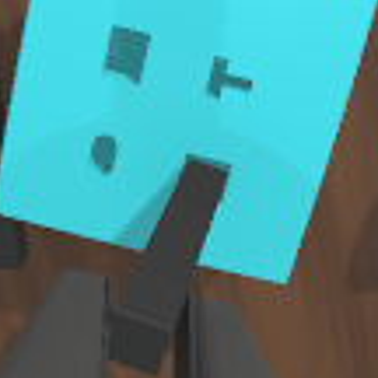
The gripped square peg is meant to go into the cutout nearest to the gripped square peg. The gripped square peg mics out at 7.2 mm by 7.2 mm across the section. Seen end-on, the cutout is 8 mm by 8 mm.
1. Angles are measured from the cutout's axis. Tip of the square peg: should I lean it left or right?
Left.
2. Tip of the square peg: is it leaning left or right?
Right.
